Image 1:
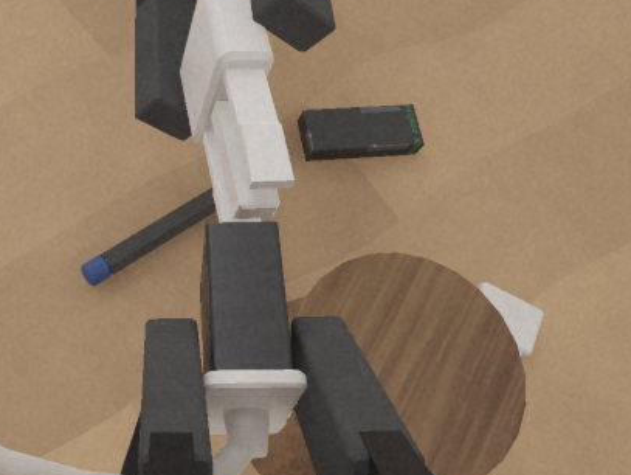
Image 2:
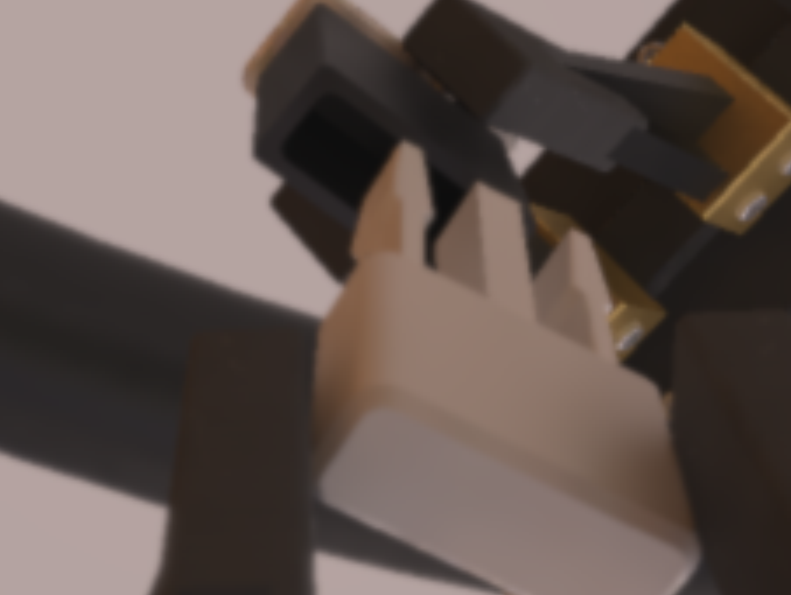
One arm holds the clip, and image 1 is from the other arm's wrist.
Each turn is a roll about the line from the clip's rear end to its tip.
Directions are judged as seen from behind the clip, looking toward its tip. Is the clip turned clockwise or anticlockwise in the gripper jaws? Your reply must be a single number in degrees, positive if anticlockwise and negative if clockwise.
-30
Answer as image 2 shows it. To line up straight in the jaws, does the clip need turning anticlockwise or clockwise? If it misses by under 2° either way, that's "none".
anticlockwise
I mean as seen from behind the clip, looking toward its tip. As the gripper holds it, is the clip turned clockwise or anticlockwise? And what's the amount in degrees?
30° clockwise
